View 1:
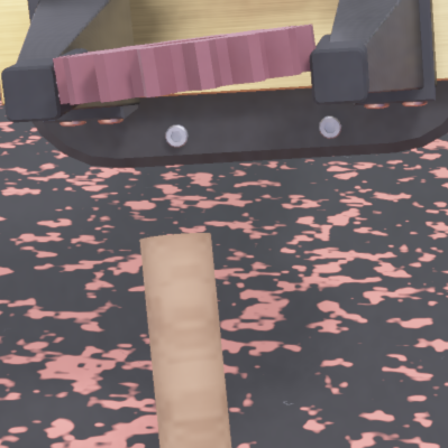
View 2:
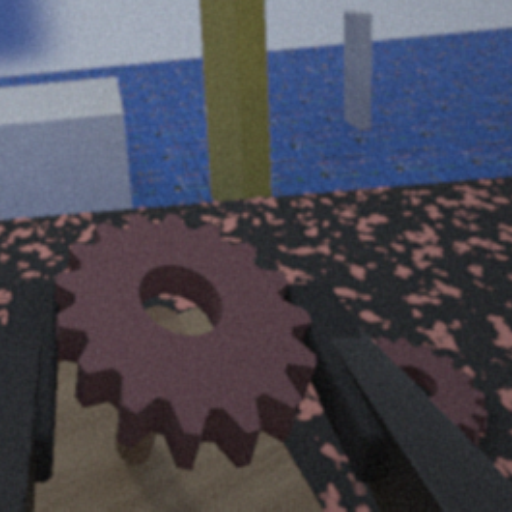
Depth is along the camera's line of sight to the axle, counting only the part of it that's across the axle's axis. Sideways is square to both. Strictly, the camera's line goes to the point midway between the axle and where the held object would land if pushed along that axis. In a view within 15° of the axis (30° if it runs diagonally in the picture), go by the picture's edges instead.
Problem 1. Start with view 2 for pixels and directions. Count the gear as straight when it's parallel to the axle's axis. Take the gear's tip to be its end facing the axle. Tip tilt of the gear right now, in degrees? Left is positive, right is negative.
-3.2°
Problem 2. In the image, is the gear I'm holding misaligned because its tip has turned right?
Yes
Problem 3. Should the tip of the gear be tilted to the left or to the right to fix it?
The tip should be tilted to the left.
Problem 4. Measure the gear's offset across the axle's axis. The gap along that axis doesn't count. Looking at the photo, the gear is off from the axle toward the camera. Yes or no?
Yes
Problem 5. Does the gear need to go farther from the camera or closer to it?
Farther from the camera, by 13.2 mm.
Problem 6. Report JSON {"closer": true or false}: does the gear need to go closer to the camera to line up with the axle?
{"closer": false}
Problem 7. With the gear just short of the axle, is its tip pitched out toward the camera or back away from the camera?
Out toward the camera
